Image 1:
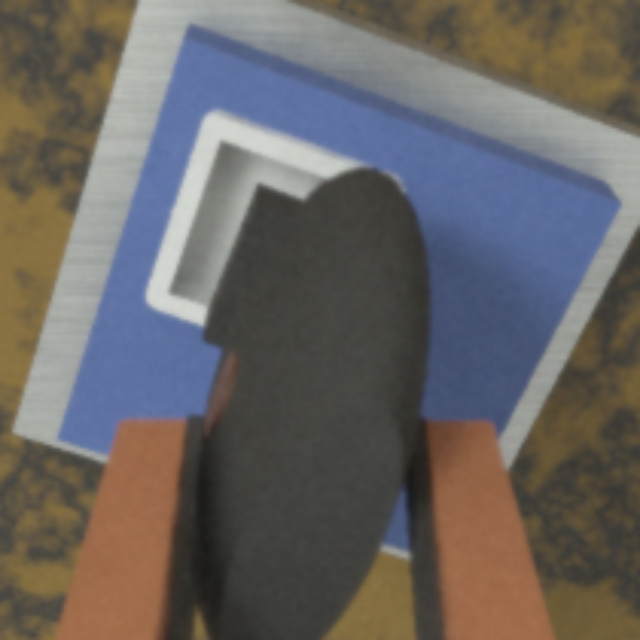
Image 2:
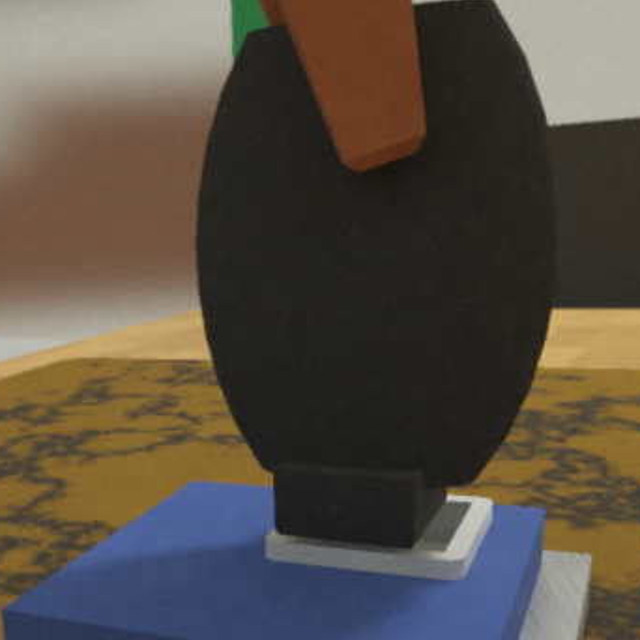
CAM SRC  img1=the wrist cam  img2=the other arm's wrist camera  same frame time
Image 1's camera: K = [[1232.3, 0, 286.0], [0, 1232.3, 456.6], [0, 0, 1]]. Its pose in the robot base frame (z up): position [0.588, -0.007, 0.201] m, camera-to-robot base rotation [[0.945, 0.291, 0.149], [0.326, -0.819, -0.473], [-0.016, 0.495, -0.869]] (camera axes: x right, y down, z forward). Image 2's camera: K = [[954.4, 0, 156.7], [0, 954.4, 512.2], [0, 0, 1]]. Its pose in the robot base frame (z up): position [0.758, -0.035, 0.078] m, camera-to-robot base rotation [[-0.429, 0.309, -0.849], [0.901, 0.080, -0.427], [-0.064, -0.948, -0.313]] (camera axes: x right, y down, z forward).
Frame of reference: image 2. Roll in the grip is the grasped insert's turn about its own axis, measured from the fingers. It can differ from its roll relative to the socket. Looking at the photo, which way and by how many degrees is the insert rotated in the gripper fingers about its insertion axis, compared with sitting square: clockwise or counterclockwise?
clockwise, 22°
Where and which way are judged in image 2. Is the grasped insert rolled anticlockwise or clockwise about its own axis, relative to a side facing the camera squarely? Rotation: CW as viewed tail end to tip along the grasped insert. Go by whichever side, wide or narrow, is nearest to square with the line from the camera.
clockwise
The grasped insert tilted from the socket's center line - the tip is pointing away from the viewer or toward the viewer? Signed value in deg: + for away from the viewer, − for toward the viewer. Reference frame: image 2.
1
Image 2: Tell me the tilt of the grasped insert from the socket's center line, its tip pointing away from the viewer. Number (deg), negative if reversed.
1
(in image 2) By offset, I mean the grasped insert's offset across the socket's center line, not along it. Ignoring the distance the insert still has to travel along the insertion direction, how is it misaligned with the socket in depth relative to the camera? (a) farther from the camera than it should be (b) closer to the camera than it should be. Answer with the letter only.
b
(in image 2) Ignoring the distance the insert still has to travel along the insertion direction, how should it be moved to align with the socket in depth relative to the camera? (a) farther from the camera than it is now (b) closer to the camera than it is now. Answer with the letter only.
a
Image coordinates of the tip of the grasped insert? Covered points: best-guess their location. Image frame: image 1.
(300, 273)
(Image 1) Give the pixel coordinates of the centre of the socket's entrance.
(273, 247)
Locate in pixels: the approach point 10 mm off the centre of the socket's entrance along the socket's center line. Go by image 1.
(271, 271)
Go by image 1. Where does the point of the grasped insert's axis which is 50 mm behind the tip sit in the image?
(304, 431)
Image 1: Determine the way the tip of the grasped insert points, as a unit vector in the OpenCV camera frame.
[0.00, -0.50, 0.87]
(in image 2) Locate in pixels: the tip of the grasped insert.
(363, 519)
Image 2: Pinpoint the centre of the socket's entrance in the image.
(382, 518)
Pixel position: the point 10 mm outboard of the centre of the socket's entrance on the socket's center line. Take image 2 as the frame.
(383, 461)
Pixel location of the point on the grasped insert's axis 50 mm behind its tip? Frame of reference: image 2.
(363, 203)
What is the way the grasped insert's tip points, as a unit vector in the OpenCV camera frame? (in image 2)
[0.07, 0.94, 0.33]
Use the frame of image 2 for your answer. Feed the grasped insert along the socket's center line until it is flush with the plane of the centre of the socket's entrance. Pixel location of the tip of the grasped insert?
(363, 527)
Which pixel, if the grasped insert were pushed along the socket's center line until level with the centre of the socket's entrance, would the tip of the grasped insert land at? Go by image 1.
(300, 270)
